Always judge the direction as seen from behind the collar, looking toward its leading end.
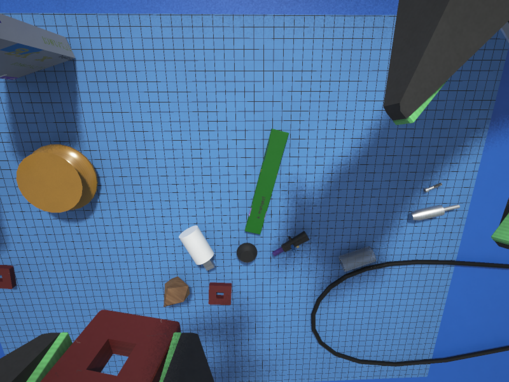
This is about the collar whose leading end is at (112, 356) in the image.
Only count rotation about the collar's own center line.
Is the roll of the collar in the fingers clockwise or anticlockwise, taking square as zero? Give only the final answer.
anticlockwise
